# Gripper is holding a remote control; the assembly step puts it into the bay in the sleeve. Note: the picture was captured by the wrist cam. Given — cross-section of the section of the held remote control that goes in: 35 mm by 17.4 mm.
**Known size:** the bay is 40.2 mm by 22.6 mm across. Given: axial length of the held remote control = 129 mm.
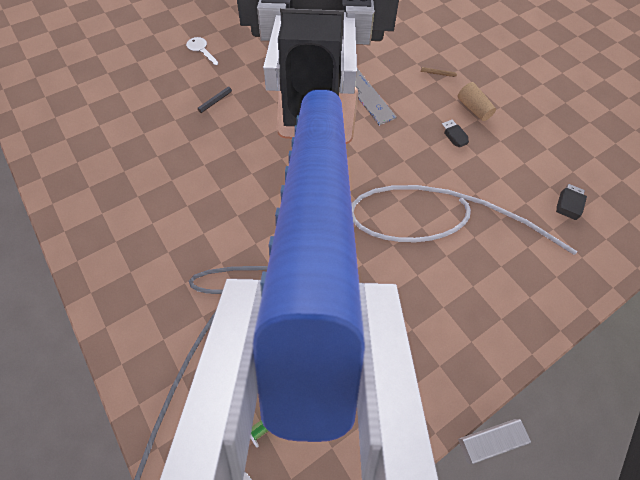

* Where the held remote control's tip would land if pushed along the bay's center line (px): (323, 90)
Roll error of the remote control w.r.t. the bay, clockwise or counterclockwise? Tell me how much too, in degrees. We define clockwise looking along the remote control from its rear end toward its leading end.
0.0 degrees
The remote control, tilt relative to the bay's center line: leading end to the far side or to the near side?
Far side
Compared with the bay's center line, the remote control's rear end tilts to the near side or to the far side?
Near side
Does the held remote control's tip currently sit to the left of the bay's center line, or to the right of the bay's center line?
Right
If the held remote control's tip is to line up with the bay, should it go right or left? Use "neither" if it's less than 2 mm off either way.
Left
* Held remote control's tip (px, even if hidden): (321, 131)
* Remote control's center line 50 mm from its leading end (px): (318, 181)
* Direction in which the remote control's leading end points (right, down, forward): [0.02, -0.58, 0.82]
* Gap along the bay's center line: 32.5 mm
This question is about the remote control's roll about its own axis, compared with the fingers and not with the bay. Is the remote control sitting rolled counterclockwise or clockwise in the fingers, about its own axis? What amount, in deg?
0.0 degrees
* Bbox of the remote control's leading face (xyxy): [302, 91, 340, 166]
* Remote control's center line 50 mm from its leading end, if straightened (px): (316, 216)
